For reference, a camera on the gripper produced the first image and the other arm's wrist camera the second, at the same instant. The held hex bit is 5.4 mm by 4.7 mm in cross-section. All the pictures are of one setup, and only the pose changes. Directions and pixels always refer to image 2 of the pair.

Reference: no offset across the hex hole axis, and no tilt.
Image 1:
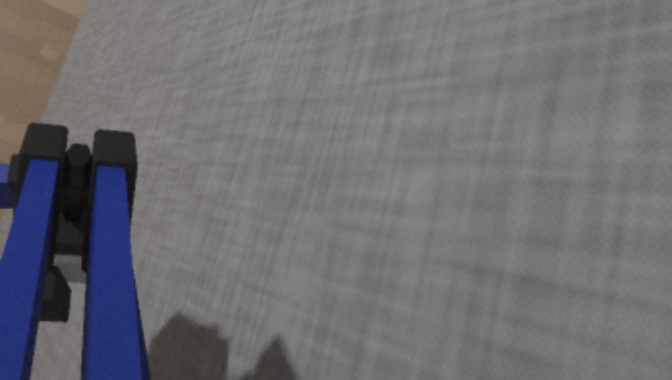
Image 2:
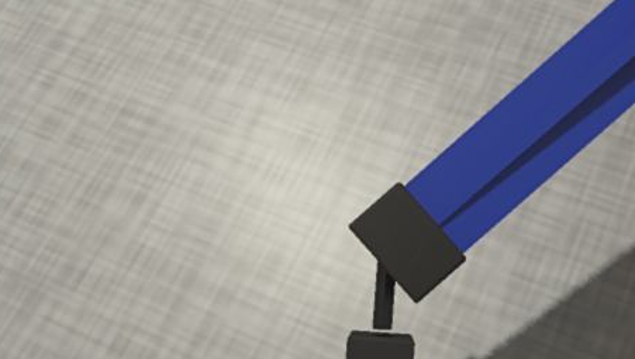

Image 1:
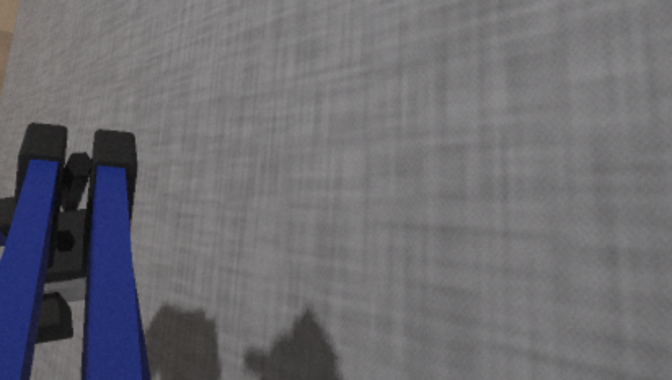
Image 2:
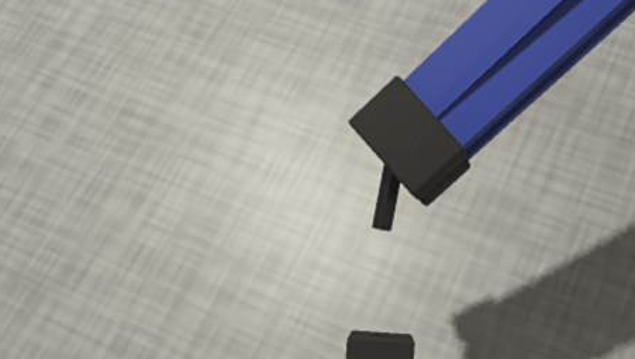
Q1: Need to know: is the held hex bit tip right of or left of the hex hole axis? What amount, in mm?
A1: 2 mm left
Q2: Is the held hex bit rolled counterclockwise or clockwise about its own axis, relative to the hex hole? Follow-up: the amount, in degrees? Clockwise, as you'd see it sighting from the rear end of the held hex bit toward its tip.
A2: 1° clockwise
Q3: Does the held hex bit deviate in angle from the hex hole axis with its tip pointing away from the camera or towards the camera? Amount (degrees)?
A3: 1° towards
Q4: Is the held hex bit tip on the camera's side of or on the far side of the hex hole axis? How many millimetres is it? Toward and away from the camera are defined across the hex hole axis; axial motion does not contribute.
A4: 1 mm to the far side
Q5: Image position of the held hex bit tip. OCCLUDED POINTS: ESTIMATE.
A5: (381, 229)
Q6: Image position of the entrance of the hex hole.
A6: (381, 335)

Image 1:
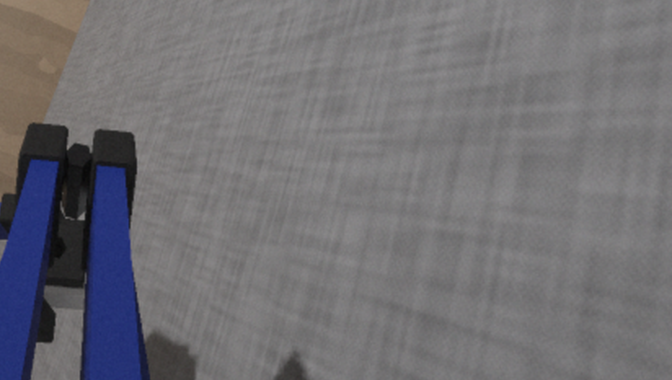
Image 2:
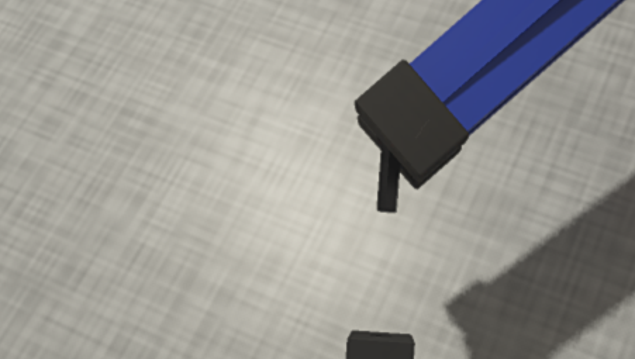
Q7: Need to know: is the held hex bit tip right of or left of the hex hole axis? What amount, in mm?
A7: 1 mm left
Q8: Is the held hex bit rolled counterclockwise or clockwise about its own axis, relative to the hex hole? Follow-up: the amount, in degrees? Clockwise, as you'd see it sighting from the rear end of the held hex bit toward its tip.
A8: 9° clockwise
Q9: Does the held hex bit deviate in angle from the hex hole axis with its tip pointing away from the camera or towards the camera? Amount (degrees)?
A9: 0°
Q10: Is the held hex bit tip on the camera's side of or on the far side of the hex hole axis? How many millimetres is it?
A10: 4 mm to the far side
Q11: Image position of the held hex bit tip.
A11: (386, 212)
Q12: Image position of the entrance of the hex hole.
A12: (381, 335)

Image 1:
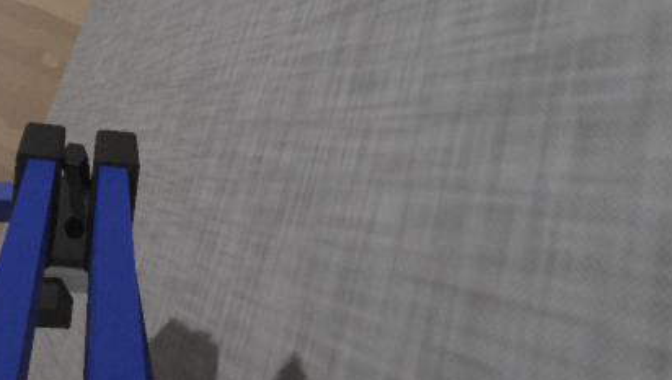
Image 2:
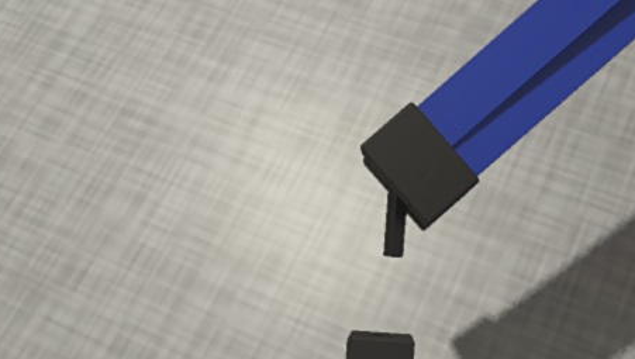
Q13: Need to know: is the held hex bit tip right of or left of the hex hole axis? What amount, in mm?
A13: 1 mm right
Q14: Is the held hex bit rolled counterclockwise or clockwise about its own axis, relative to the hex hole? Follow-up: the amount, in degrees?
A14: 5° clockwise
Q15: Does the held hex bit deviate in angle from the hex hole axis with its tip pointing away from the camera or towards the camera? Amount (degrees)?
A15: 6° away
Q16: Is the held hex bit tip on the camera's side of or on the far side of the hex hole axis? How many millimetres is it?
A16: 1 mm to the far side
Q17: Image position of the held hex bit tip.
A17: (393, 256)
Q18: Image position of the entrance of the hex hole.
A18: (381, 335)

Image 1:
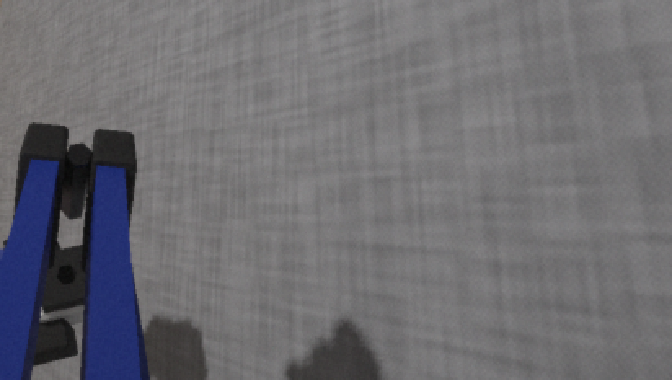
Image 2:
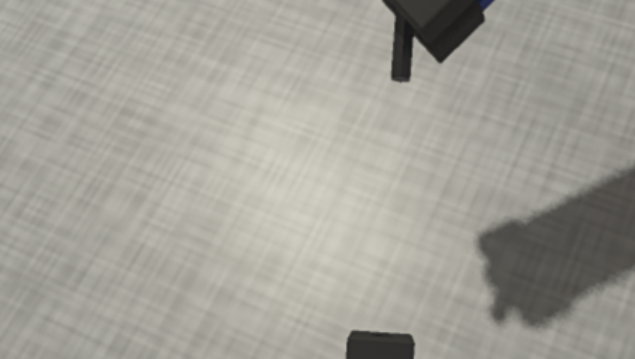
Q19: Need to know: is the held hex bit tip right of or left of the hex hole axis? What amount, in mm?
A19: 0 mm
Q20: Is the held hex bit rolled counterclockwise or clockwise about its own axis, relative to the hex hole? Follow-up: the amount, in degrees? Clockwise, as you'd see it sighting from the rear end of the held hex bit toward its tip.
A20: 0°
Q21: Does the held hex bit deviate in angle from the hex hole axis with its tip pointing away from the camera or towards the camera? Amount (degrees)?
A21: 0°
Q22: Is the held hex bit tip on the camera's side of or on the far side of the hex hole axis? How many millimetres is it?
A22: 0 mm
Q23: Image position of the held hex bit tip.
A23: (400, 79)
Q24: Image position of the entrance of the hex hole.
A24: (381, 335)

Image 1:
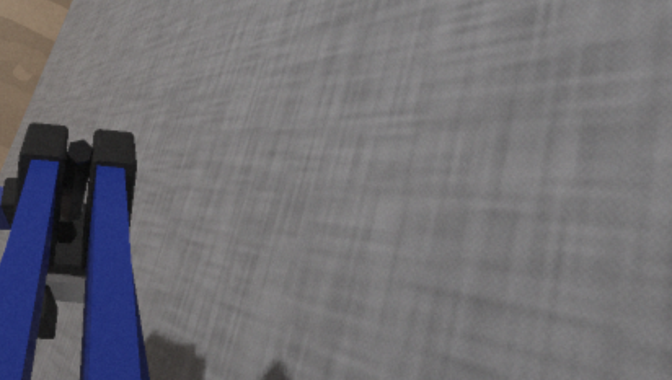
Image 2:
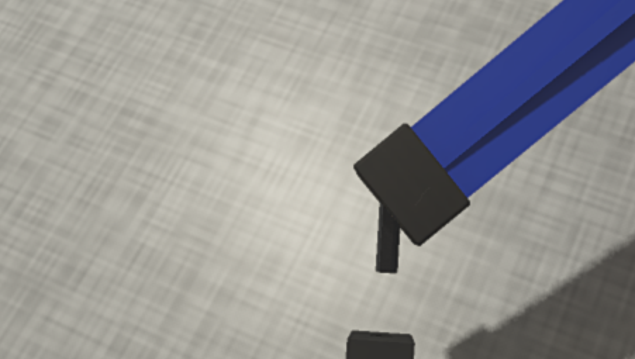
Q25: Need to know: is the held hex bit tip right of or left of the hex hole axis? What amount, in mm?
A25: 0 mm
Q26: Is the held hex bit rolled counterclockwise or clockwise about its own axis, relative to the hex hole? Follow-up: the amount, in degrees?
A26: 21° counterclockwise
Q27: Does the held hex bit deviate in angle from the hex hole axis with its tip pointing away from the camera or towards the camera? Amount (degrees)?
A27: 2° away
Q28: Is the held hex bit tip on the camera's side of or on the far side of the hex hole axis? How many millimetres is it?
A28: 0 mm
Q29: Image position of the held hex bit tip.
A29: (386, 272)
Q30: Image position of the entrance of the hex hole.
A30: (381, 335)
